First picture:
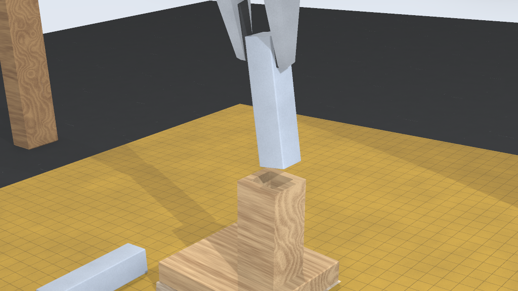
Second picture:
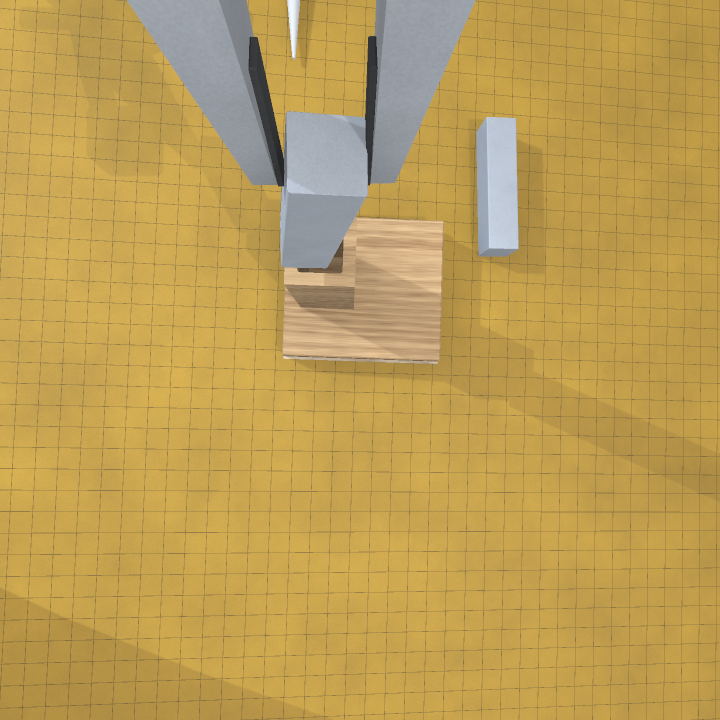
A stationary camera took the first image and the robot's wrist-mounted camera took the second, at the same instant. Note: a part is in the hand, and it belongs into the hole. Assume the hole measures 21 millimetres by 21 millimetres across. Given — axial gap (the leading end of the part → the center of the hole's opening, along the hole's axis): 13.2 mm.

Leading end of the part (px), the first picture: (280, 163)
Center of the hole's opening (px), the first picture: (271, 179)
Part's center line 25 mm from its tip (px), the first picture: (276, 127)
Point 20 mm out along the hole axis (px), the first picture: (272, 152)
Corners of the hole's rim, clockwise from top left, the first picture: (249, 180), (269, 171), (293, 179), (273, 189)
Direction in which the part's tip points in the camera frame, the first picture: [0.11, 0.96, 0.25]
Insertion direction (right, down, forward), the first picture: [-0.01, 0.93, 0.37]
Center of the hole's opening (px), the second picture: (320, 250)
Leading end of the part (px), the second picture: (304, 244)
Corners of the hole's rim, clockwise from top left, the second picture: (298, 227), (344, 229), (342, 273), (297, 272)
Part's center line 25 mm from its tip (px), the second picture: (308, 227)
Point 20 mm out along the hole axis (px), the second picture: (317, 237)
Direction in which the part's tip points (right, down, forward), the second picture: [-0.19, 0.01, 0.98]
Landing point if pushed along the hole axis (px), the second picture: (307, 252)
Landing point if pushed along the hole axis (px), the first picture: (280, 181)
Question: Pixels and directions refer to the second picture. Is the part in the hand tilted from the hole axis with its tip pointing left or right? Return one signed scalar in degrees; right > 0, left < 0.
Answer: -9
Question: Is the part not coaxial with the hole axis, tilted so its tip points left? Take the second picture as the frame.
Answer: Yes
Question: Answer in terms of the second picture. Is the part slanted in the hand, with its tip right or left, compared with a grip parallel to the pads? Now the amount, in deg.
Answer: 9° left
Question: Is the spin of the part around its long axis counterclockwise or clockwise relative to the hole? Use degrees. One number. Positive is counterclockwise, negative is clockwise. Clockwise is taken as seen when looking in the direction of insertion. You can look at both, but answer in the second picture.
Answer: 3
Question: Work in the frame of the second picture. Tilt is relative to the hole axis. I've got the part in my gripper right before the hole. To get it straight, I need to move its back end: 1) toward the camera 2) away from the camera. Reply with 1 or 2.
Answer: 2
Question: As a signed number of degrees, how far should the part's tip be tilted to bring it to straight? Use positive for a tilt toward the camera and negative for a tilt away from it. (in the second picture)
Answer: +4°
